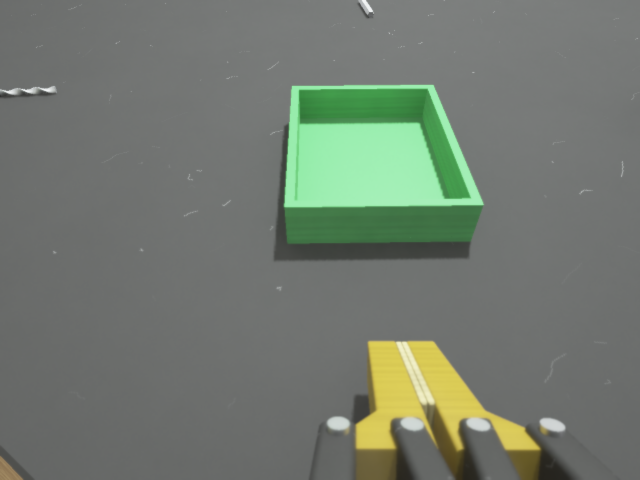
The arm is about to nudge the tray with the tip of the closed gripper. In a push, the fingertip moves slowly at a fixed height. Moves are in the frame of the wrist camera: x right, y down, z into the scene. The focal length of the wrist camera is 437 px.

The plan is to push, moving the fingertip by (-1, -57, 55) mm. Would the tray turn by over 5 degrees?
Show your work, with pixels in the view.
The push goes from (400, 361) to (376, 200).
In the view, it goes mostly up.
The center of mass is at (369, 159). Projected to the push's height, it's at (370, 151).
The push's line passes through the center of mass.
Pushing up, through the center of mass, slides it with almost no turn.
Answer: No

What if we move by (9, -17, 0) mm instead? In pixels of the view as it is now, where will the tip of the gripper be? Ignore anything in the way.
(426, 308)

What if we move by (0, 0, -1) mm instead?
(400, 361)
